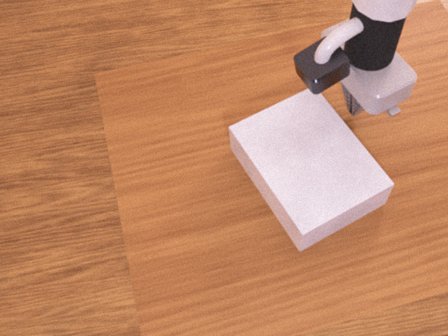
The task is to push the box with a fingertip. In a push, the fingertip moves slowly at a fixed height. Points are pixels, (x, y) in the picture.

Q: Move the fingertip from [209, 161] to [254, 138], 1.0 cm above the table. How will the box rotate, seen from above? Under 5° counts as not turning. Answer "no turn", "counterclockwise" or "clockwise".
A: clockwise
